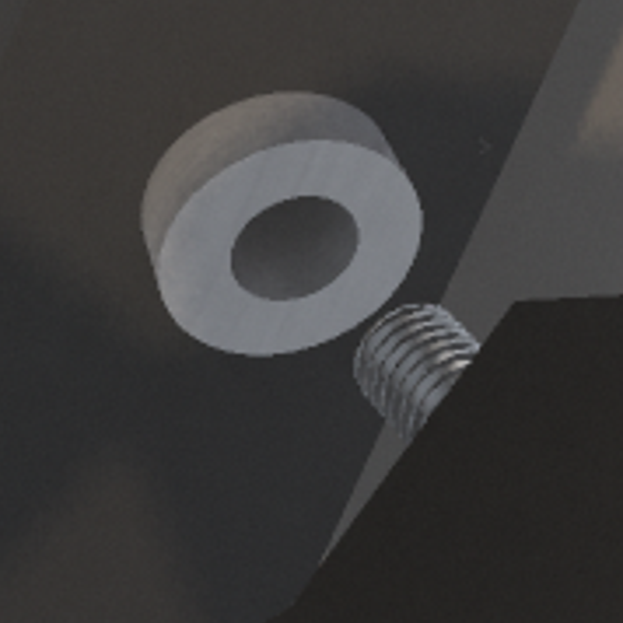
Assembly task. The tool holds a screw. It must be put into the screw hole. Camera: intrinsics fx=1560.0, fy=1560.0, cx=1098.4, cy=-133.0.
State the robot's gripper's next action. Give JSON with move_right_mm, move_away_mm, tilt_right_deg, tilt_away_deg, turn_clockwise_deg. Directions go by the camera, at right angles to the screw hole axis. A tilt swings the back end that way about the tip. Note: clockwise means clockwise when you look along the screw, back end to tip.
{"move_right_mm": -3.0, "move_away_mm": -0.4, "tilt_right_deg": -8, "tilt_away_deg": 4, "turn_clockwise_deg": 0}

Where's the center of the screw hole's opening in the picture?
x=296, y=248

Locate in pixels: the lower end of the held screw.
x=405, y=349

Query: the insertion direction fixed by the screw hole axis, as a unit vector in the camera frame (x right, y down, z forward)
[-0.59, -0.32, 0.74]

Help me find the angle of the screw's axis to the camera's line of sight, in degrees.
34.6

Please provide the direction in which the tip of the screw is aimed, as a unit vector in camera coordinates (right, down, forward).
[-0.69, -0.21, 0.69]

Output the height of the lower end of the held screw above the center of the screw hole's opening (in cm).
1.37

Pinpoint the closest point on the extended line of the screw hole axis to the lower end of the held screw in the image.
x=348, y=371

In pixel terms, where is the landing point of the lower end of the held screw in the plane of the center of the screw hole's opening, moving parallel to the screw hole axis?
x=347, y=230
